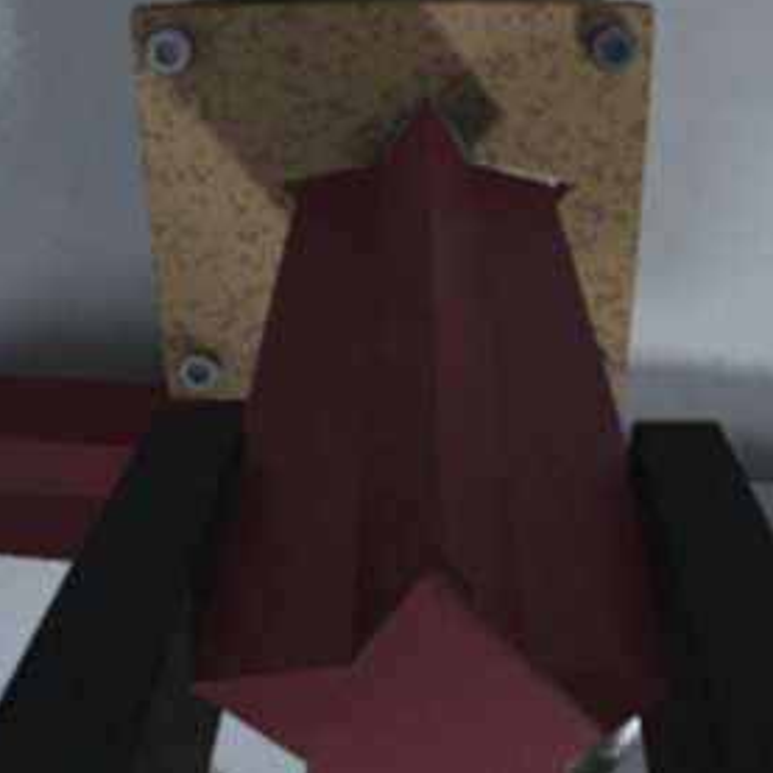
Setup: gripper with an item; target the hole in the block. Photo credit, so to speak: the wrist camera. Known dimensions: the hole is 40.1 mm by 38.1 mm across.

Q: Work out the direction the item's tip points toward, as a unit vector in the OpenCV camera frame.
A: [0.00, -0.50, 0.86]

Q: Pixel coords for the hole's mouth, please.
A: (426, 227)

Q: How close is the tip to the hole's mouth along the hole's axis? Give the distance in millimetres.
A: 5 mm

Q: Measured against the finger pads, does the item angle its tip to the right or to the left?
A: Left

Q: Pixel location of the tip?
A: (424, 216)

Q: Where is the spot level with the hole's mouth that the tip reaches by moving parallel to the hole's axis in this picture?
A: (425, 203)

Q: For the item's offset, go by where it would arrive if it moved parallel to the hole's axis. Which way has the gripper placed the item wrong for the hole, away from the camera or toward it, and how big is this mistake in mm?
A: Toward the camera, 4 mm.

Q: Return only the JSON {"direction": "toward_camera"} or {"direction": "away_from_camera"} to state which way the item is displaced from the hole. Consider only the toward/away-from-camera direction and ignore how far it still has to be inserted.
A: {"direction": "toward_camera"}

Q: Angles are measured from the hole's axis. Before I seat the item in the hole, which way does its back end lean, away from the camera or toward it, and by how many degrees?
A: Away from the camera, by 3 degrees.

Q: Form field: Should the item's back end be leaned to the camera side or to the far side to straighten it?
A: The back end should be leaned 3° to the camera side.

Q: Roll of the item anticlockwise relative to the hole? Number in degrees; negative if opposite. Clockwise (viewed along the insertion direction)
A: -1

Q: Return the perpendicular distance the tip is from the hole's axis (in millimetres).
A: 4 mm
